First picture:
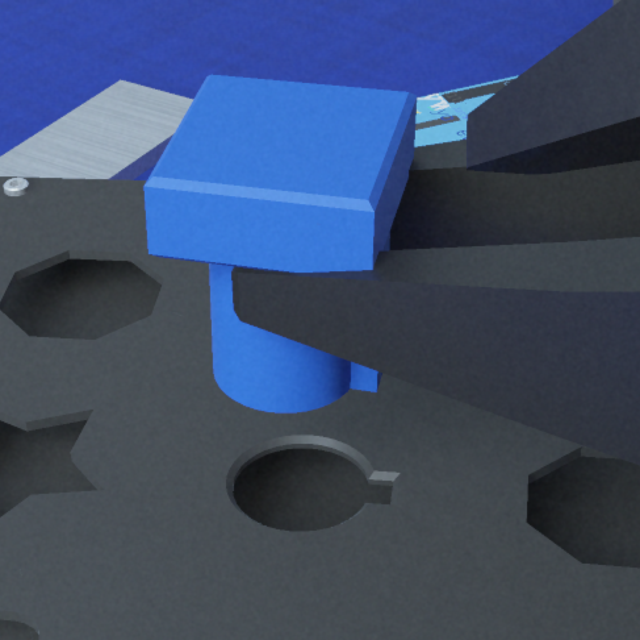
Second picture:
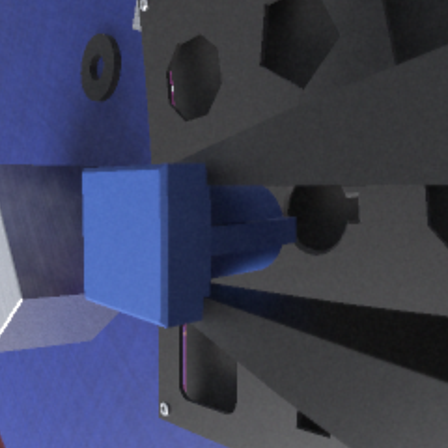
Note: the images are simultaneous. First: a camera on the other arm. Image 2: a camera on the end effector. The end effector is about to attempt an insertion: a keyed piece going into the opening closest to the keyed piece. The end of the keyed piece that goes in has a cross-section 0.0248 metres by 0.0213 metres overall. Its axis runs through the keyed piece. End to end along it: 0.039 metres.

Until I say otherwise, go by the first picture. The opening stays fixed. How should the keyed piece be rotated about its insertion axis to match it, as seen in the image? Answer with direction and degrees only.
counterclockwise 6 degrees
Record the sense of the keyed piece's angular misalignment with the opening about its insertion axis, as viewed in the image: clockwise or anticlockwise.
clockwise
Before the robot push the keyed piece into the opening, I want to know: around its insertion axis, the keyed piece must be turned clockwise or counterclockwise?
Counterclockwise
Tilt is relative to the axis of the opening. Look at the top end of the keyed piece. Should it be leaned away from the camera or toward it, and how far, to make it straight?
Away from the camera, 2 degrees
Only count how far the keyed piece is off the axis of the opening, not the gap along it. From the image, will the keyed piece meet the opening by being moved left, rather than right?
No
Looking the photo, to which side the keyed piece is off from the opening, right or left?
Left
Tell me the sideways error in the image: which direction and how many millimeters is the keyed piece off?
Left, 2 mm
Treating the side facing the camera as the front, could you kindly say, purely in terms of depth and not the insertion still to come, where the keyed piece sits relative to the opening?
In front of it
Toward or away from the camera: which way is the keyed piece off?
Toward the camera
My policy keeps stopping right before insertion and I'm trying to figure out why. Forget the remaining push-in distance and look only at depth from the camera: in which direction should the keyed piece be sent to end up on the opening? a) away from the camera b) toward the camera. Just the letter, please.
a
